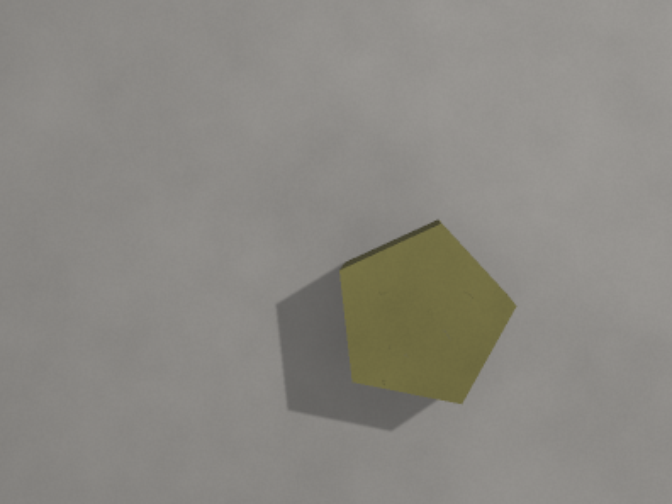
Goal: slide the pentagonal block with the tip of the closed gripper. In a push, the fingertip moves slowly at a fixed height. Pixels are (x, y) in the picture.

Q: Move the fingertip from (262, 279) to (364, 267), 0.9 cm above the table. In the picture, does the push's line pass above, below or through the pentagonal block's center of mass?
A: Above it

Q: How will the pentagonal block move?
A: It slides, and turns clockwise by about 15° (seen from above).
